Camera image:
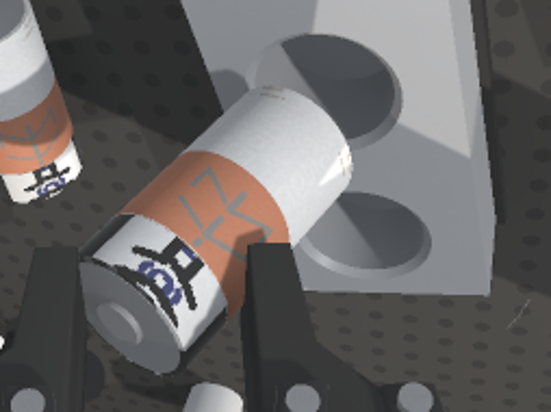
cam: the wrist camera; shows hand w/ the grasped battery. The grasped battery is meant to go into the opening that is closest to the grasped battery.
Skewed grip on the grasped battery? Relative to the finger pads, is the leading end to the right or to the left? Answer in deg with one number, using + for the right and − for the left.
39.2

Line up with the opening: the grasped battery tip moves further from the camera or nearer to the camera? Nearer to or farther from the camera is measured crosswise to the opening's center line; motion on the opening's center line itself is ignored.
Nearer

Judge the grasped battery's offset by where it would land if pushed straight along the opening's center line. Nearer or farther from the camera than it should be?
farther

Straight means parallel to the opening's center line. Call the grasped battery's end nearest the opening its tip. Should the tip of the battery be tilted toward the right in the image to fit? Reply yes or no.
no

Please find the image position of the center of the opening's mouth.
(321, 96)

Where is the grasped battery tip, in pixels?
(292, 143)

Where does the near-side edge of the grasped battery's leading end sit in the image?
(304, 94)

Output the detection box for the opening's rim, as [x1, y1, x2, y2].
[253, 40, 393, 146]

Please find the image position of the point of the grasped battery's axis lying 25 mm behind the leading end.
(214, 224)

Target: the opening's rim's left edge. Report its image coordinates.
(254, 79)

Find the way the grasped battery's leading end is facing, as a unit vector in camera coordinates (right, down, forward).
[0.62, -0.61, 0.48]

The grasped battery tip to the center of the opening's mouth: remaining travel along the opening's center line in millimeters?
11.0 mm

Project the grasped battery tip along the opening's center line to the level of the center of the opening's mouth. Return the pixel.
(303, 104)

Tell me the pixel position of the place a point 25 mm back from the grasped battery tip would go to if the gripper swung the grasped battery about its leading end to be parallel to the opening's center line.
(264, 244)
